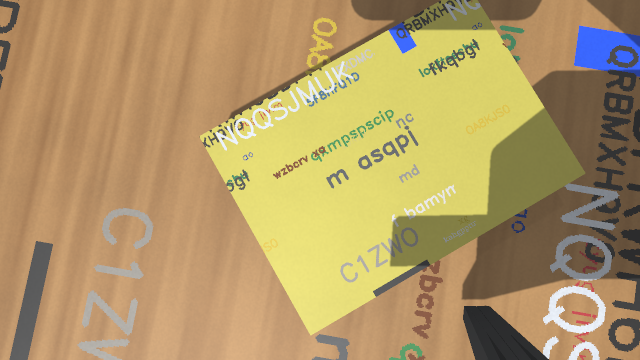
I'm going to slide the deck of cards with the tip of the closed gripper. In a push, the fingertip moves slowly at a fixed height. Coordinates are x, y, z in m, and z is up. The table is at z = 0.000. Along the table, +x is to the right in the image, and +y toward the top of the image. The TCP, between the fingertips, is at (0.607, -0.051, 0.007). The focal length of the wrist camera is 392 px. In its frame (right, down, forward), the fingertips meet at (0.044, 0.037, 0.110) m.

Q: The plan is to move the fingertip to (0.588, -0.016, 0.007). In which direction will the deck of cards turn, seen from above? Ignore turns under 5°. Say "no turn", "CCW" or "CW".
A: no turn

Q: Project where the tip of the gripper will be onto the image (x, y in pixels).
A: (404, 189)

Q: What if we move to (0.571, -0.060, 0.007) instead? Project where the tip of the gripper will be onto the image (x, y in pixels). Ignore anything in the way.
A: (347, 347)
